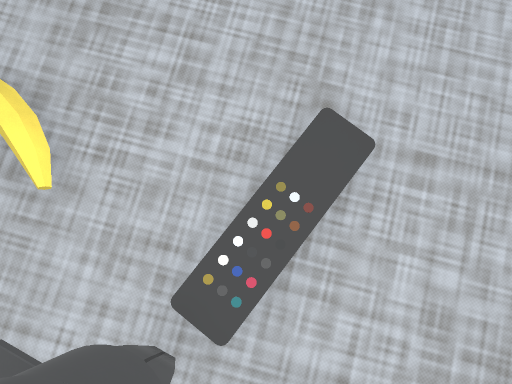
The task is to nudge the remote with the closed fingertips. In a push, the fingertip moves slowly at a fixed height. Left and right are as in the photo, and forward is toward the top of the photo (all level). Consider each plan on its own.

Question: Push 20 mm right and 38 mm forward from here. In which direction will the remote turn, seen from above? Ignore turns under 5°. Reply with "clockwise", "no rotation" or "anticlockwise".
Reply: no rotation

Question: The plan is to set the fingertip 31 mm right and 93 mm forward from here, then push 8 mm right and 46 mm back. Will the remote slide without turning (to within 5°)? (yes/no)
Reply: no

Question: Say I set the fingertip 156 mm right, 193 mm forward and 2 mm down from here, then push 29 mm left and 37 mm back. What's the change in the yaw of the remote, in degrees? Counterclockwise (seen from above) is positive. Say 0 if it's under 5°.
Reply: 0

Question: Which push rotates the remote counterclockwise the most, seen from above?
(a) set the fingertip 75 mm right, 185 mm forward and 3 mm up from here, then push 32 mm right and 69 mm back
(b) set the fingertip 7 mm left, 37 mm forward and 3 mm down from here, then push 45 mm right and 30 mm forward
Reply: (b)

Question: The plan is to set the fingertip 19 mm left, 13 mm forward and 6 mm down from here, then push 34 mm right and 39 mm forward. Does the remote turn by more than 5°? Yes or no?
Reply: No

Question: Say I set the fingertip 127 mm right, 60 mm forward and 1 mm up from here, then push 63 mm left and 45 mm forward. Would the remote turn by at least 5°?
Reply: Yes.
